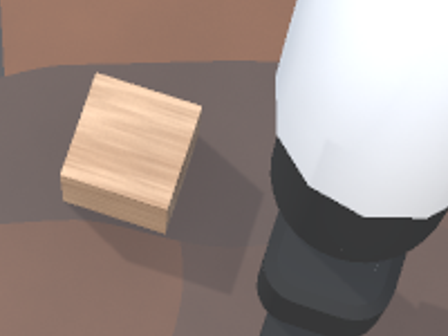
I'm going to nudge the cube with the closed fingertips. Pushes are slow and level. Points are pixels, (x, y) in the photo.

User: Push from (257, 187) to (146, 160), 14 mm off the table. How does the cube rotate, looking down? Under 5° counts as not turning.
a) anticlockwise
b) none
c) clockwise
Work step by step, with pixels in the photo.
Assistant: In the photo, it goes mostly left.
The center of mass is at (131, 154).
The push's line passes through the center of mass.
Pushing left, through the center of mass, slides it with almost no turn.
Answer: b
